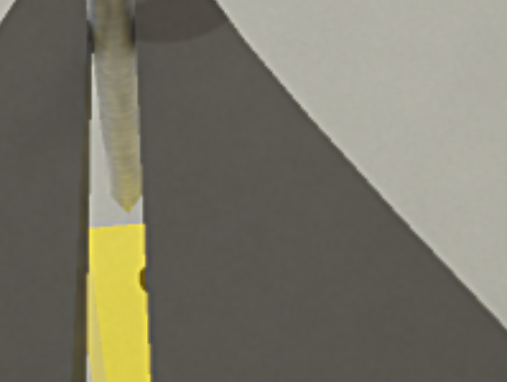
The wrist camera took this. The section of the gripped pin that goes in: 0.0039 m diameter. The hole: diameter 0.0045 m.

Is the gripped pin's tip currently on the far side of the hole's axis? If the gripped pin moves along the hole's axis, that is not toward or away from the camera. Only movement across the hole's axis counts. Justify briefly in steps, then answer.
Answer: Bottom at (128, 209), hole at (158, 279)
Gap along the axis ≈ 7.2 mm
Pushed straight in, it lands at (125, 240)
Its miss has a component of 34.6 px to the far side
Scale that way ≈ 7.85 px/mm
Offset = 34.6 / 7.85 = 4.4 mm
=> yes
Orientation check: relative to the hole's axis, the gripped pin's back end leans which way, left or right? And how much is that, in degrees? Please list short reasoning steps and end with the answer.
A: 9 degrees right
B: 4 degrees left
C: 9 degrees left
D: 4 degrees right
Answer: Bottom at (128, 209)
30 mm back along its center line: (116, 74)
If it were straight, that would be at (141, 49)
The difference has a component of 21.4 px left
At about 11.0 px/mm, that's 21.4 / 11.0 = 1.9 mm
Its back end leans asin(1.9 / 30) = 4° that way, so its bottom points right
=> B
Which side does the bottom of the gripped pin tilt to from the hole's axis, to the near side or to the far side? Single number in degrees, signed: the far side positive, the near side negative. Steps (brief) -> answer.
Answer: If it were straight, the gripped pin would be seen about 29° from end-on
It's seen about 24° from end-on
Its back end leans 29 - 24 = 5° to the near side, so its bottom points to the far side
=> 5
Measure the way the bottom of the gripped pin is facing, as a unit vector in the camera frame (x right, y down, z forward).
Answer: [0.10, 0.51, 0.85]
